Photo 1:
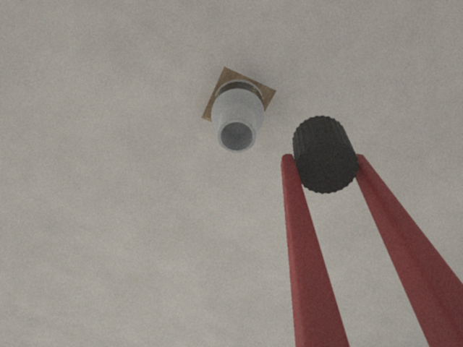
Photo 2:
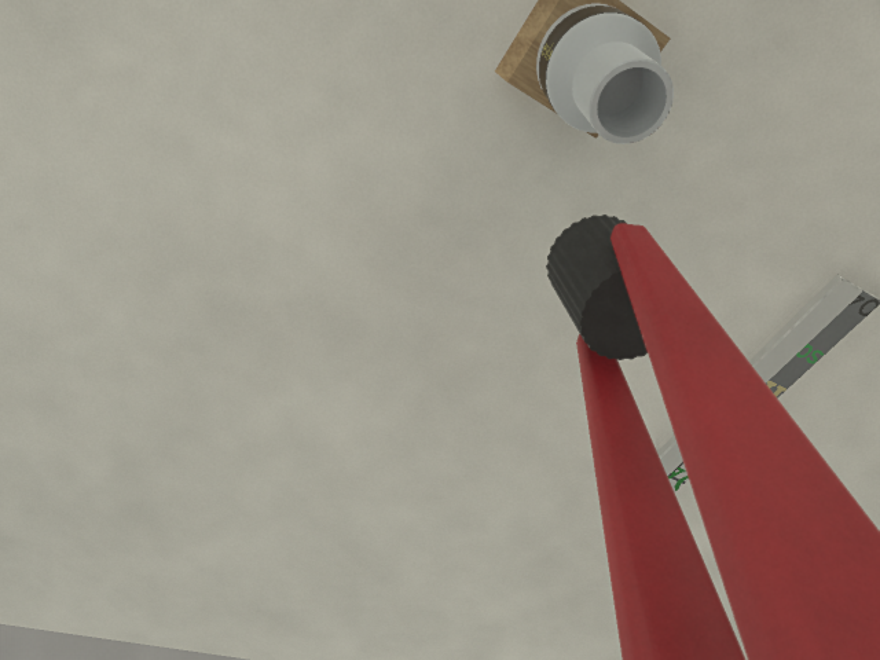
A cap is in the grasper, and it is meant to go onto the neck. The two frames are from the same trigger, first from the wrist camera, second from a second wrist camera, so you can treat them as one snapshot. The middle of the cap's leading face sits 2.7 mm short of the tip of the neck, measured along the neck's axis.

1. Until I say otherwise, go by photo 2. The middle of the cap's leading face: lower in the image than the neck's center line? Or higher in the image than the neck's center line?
lower

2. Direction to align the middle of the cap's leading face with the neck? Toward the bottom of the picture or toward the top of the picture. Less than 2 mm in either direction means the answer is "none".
up

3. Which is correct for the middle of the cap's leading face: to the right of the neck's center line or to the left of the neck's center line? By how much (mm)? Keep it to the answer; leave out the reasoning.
left, 3.8 mm

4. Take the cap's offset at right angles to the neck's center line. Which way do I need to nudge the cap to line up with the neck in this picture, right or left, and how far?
Right, 3.8 mm

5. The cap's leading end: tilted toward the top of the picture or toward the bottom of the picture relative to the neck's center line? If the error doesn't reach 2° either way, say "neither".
down

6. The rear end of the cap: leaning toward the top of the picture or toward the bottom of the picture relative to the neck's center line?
up

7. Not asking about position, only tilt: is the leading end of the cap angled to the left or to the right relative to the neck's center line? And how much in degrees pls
left, 5°

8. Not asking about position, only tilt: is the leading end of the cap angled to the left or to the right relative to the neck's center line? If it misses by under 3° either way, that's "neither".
left
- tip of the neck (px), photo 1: [236, 136]
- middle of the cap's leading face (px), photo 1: [318, 140]
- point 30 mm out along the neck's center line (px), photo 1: [234, 172]
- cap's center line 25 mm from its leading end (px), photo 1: [326, 166]
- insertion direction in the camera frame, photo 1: [0.04, -0.57, 0.82]
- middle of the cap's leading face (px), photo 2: [593, 259]
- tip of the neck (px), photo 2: [631, 103]
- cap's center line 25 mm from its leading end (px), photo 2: [631, 310]
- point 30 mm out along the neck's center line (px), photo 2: [681, 152]
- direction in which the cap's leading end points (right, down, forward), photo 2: [-0.13, -0.52, 0.85]
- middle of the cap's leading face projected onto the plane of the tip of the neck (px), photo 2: [590, 254]
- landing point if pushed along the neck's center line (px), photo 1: [317, 137]

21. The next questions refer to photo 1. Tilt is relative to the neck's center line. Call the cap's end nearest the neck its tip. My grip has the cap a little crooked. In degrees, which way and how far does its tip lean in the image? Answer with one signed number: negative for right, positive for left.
-3°

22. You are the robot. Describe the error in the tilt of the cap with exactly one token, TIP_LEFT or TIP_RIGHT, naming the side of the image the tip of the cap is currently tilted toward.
TIP_RIGHT
